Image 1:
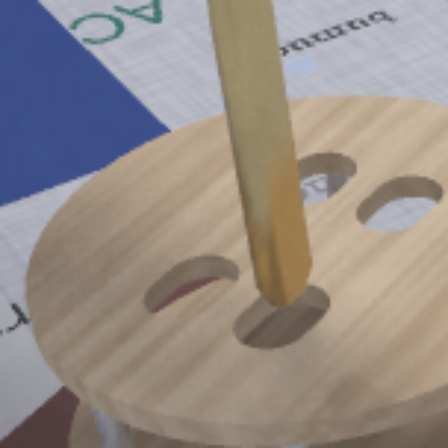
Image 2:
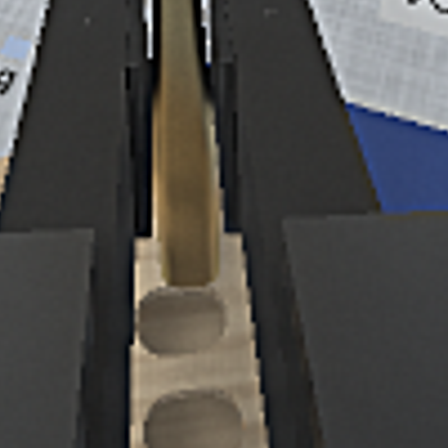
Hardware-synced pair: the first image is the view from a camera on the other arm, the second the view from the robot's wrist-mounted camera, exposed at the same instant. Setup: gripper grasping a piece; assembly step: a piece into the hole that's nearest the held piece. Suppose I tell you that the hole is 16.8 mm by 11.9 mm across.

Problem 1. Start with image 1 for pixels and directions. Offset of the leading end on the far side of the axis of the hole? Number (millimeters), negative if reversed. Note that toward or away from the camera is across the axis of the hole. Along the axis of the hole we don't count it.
-4.5
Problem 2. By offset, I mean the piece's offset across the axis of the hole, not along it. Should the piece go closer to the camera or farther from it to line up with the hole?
Farther
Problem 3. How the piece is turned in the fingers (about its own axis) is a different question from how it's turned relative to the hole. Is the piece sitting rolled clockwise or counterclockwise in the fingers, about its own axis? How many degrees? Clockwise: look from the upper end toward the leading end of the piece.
0.0°
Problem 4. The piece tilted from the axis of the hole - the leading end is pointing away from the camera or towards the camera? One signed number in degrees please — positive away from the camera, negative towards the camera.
0.0
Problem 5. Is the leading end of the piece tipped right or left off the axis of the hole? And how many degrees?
0.0°
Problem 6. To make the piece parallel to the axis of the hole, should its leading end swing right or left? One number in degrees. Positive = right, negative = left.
0.0
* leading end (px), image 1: (287, 295)
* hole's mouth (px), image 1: (282, 315)
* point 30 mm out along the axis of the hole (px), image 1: (254, 151)
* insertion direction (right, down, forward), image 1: [0.03, 0.83, 0.56]
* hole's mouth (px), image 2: (180, 318)
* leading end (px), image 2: (190, 279)
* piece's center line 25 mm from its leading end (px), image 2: (187, 219)
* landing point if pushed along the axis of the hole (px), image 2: (191, 293)
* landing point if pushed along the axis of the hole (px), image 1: (293, 331)
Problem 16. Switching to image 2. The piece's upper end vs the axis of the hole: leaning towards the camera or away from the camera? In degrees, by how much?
0.0°
